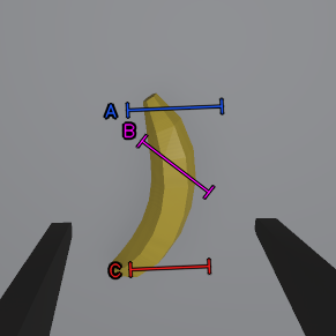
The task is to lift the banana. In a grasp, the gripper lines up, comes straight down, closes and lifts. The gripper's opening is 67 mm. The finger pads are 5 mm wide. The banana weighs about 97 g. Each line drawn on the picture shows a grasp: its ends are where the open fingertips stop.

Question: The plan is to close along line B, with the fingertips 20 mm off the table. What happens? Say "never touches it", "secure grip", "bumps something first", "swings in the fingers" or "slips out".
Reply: slips out
